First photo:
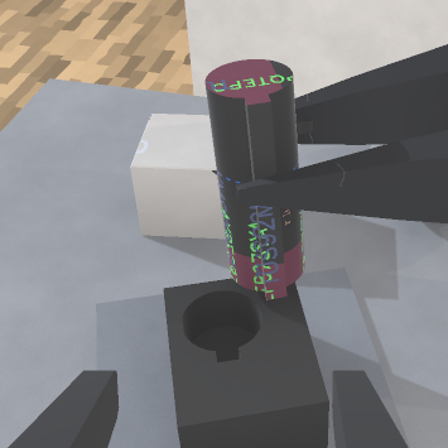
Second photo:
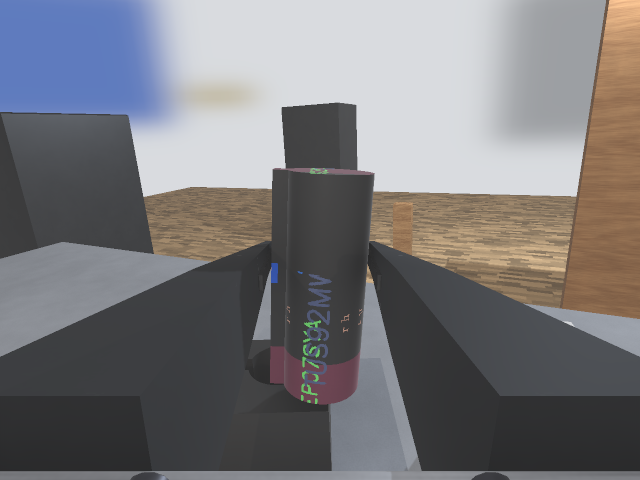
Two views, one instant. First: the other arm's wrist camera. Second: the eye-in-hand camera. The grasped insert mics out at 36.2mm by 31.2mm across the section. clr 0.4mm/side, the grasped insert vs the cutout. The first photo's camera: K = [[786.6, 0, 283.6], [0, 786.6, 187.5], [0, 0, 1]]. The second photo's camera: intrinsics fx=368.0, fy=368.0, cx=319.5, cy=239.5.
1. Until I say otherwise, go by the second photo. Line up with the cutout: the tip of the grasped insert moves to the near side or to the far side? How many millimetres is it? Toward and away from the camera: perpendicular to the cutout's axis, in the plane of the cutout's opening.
Far side, 23.8 mm
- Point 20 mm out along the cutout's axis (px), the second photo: [278, 326]
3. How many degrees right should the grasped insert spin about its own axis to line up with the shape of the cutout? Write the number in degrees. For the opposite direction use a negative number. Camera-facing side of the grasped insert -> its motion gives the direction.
-1
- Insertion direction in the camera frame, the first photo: [0.01, 0.79, 0.62]
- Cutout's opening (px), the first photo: [221, 319]
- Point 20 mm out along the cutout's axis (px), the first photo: [218, 283]
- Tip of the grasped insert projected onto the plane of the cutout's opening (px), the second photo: [321, 392]
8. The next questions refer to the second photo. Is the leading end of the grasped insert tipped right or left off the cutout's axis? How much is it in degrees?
Left, 5°
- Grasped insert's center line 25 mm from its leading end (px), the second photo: [323, 324]
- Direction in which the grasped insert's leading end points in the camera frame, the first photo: [0.06, 0.83, 0.55]
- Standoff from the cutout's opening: 7.0 mm
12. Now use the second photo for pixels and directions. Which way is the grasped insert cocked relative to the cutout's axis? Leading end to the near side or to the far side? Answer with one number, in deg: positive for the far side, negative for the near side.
-1
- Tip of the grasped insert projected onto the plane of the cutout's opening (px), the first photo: [267, 278]
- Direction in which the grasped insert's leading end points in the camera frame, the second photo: [-0.04, 0.97, 0.25]
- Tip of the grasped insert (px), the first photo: [267, 266]
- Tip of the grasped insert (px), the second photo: [320, 378]
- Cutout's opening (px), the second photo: [282, 363]
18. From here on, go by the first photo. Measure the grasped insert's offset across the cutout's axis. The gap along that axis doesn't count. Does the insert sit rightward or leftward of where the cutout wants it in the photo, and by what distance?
Rightward, 19.7 mm
